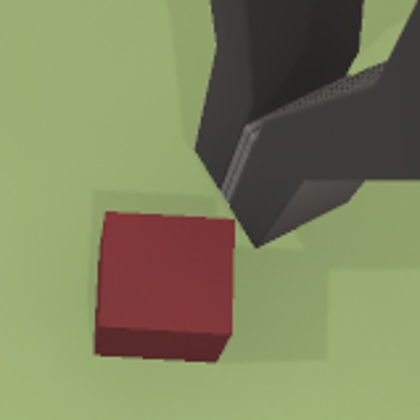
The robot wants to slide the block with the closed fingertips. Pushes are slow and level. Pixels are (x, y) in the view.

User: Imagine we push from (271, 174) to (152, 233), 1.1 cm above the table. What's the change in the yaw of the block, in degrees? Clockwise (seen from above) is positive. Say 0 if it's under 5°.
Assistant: -27
